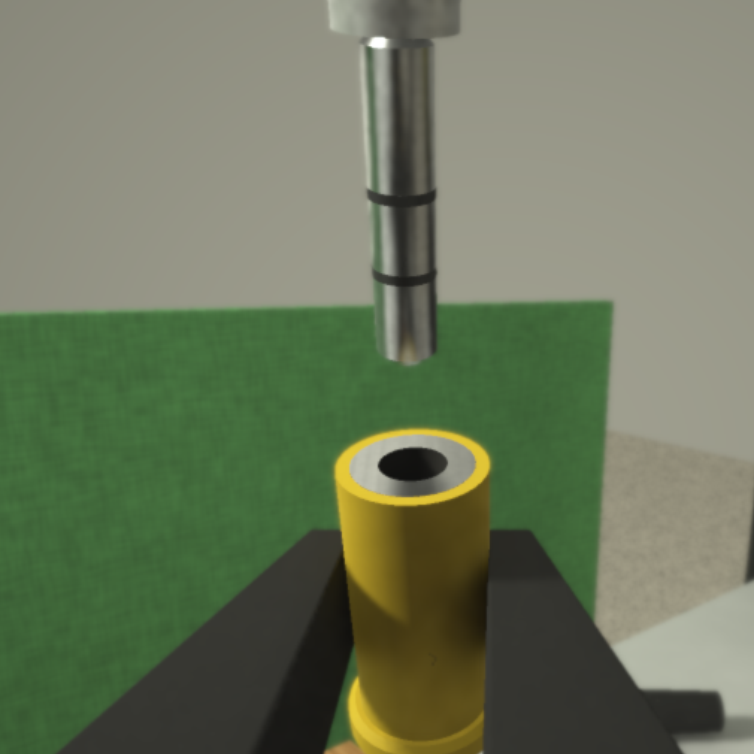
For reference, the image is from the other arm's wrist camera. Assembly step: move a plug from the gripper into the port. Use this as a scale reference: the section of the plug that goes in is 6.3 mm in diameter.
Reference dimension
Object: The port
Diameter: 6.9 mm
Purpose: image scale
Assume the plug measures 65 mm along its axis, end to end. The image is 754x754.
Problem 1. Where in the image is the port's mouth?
[413, 464]

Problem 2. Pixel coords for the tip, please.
[407, 355]

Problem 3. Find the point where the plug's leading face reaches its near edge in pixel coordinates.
[408, 365]

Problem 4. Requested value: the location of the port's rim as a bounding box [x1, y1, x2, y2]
[378, 447, 447, 481]

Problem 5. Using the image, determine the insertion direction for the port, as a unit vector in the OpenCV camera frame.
[-0.01, 0.86, 0.50]

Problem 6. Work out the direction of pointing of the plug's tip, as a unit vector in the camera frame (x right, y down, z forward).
[-0.04, 0.80, 0.60]

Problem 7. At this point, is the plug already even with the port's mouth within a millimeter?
no

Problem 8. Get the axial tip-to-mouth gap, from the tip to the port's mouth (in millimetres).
7.5

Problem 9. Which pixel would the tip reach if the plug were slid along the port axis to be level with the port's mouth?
[410, 419]

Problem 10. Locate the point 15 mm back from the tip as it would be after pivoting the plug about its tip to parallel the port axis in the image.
[399, 207]

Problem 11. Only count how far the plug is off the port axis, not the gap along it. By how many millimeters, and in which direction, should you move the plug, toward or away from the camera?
10.1 mm toward the camera

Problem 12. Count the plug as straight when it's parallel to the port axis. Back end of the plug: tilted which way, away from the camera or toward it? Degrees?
Toward the camera, 7°
